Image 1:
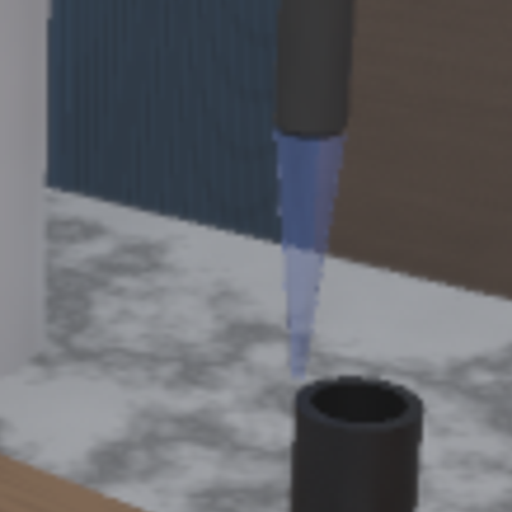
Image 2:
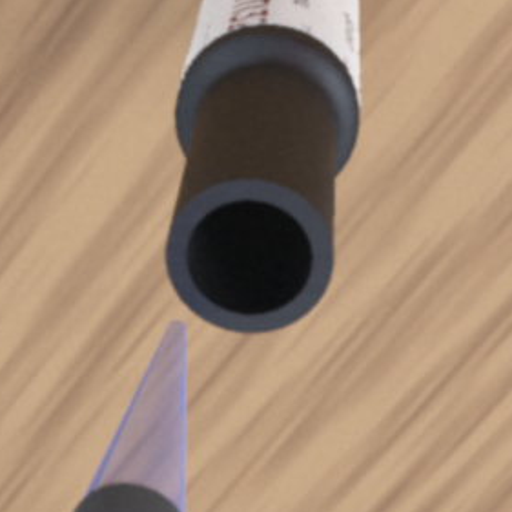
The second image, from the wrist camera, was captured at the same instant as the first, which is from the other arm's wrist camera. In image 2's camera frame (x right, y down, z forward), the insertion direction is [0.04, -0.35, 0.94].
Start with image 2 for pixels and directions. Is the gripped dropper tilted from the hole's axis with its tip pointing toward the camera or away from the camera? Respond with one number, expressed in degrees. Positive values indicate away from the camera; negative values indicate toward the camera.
0.0
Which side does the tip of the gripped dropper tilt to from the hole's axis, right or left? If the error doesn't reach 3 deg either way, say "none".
none
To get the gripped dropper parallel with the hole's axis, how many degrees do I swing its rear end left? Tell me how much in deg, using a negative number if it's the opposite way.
-0.9
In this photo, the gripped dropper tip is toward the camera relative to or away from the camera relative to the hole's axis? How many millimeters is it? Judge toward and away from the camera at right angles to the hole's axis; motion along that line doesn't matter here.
Away, 8.5 mm
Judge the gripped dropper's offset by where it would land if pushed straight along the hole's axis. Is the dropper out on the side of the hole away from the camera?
Yes
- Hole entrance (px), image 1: (359, 402)
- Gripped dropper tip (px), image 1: (297, 376)
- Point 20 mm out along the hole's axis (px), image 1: (368, 253)
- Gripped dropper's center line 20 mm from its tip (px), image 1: (305, 230)
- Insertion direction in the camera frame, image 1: [-0.01, 0.94, 0.34]
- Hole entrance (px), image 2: (249, 258)
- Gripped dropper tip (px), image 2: (177, 327)
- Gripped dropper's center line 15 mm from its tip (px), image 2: (158, 407)
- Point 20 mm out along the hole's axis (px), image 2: (236, 361)
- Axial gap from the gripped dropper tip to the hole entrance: 0.2 mm
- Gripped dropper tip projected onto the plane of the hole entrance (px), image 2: (177, 326)
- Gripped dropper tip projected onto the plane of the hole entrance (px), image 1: (297, 377)
